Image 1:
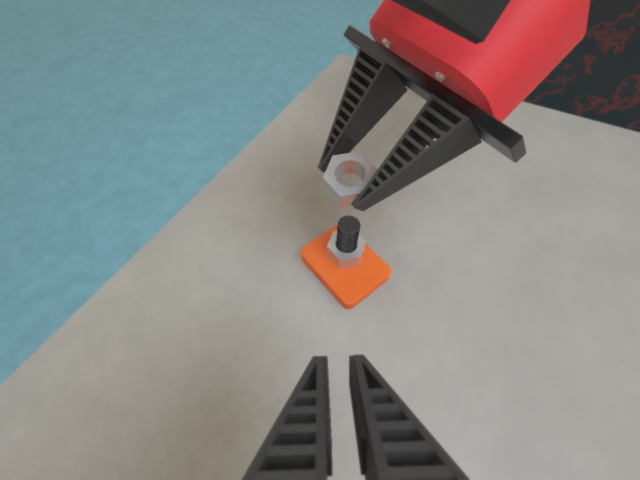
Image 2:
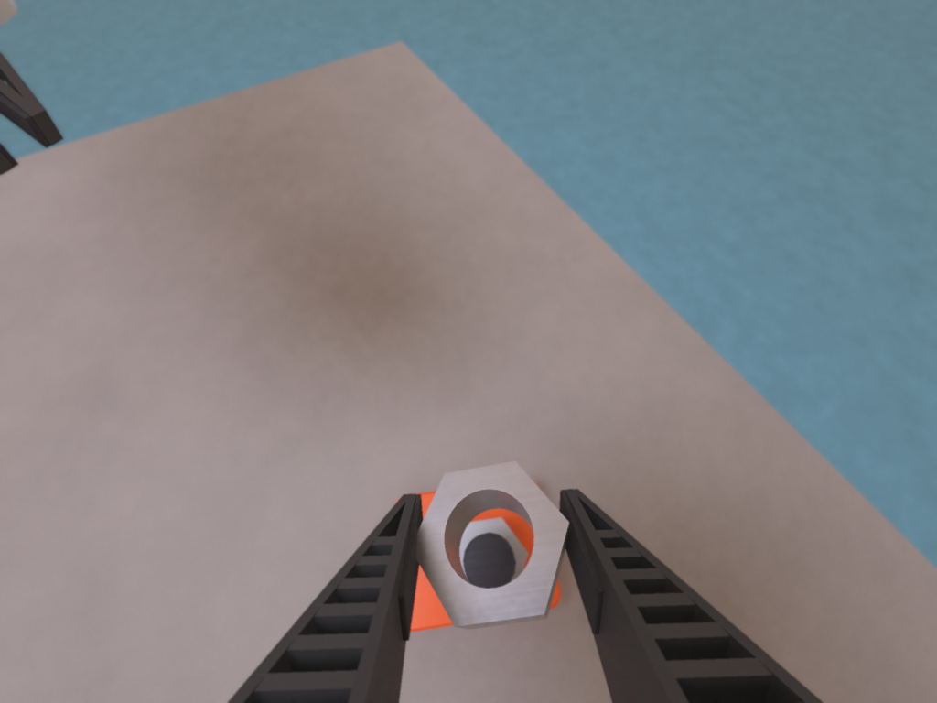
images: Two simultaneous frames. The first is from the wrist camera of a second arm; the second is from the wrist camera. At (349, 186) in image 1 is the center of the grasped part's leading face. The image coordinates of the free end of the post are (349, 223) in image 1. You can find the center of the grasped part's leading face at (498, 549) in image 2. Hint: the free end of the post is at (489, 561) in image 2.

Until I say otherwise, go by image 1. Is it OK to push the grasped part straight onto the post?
No. Tilt the grasped part's rear end 14.5° away from the camera, pivoting on its leading end. Shift the grasped part 2.9 mm right and 1.6 mm away from the camera. Then guide it straight on.
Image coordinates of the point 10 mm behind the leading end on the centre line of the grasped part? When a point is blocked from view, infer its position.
(349, 176)
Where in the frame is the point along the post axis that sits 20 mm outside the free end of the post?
(351, 204)
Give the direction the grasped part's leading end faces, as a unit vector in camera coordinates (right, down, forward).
[0.05, 0.34, 0.94]
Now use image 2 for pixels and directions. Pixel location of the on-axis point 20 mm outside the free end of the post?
(492, 564)
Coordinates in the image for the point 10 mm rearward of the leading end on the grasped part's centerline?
(491, 539)
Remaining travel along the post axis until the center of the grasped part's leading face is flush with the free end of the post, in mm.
37.9 mm
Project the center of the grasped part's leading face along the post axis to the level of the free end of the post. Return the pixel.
(491, 549)
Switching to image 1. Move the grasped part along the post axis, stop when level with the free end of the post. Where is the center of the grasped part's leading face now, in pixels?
(344, 225)
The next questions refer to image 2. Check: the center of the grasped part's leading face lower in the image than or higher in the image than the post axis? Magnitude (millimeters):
3.3 mm higher
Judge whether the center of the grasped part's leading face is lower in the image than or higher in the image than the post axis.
Higher
